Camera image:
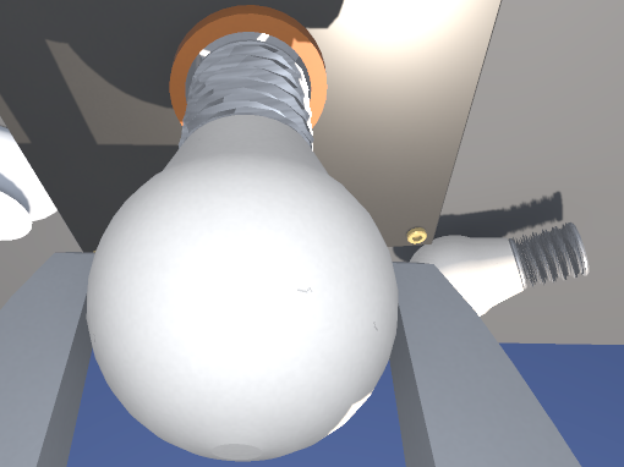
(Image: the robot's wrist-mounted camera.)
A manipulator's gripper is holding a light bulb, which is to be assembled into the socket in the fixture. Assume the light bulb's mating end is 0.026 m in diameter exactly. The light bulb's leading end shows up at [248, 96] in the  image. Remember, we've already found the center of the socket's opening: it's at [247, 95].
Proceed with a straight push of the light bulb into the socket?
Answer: Yes. It's lined up and straight, so push it straight in.
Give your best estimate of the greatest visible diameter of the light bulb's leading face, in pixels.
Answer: 109 px
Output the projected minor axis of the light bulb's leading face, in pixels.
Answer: 100 px
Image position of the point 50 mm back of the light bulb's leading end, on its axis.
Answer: [242, 281]
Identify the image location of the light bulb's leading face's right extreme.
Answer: [302, 97]
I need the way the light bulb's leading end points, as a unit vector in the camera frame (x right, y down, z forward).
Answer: [0.04, -0.81, 0.59]
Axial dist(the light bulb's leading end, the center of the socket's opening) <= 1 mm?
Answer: Yes
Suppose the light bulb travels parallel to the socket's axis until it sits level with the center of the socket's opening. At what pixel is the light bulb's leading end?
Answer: [248, 95]
